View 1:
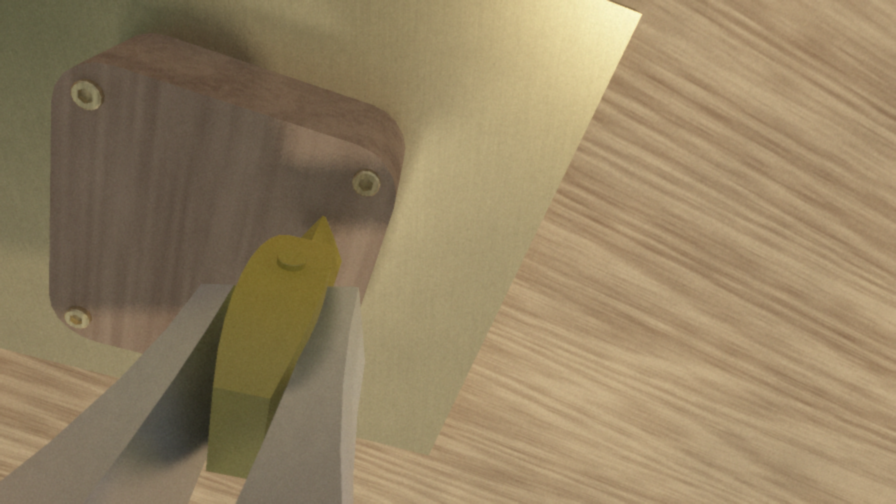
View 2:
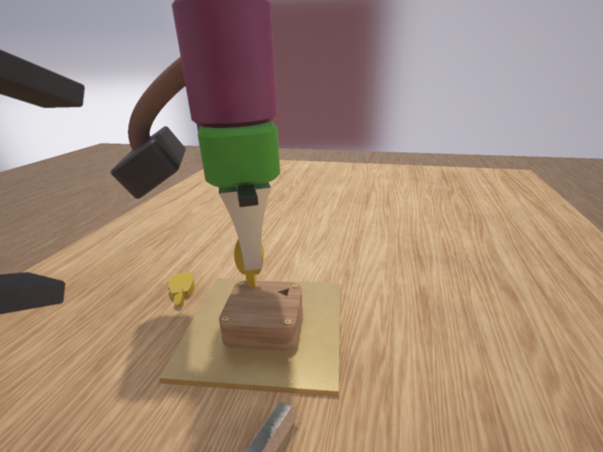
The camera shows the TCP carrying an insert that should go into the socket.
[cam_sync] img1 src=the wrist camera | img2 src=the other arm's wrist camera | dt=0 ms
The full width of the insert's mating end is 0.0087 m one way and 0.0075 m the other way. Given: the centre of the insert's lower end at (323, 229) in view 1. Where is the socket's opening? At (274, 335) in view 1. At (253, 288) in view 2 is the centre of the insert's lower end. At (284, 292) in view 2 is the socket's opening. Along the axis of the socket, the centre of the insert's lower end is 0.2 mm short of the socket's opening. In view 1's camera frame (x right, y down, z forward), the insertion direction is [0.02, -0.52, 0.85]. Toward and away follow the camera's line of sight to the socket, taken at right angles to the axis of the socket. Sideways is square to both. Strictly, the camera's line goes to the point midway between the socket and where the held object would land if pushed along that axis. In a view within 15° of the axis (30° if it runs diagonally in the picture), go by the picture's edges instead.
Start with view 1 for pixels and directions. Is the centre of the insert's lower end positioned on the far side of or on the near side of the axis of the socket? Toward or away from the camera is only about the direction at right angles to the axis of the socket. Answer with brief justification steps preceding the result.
View 1: tip at (323, 229), socket at (274, 335)
View 2: tip at (253, 288), socket at (284, 292)
Let g be the gap along the axis, d the offset away from view 1's camera, and s the offset to the right in view 1
s ≈ 1.0 mm
In view 1 it looks -19.1 mm out along the axis: 0.67 g + 0.75 d = -19.1
In view 2 it looks 4.9 mm out along the axis: 0.81 g - 0.16 d + 0.56 s = 4.9
Solving: g = 0.3 mm, d = -25.7 mm
So: near side
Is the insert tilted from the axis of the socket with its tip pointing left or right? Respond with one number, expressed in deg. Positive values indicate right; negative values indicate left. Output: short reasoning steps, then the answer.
Tip at (323, 229)
30 mm back along its center line: (276, 342)
If it were straight, that would be at (278, 344)
The difference has a component of 3.4 px left
At about 8.06 px/mm, that's 3.4 / 8.06 = 0.4 mm
Its rear end leans asin(0.4 / 30) = 1° that way, so its tip points right
So: 1
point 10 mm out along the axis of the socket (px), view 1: (260, 371)
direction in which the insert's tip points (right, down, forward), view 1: [0.03, -0.51, 0.86]
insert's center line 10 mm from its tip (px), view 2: (252, 277)
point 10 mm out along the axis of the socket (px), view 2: (283, 281)
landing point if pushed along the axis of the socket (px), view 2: (253, 288)
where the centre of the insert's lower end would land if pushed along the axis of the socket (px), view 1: (323, 228)
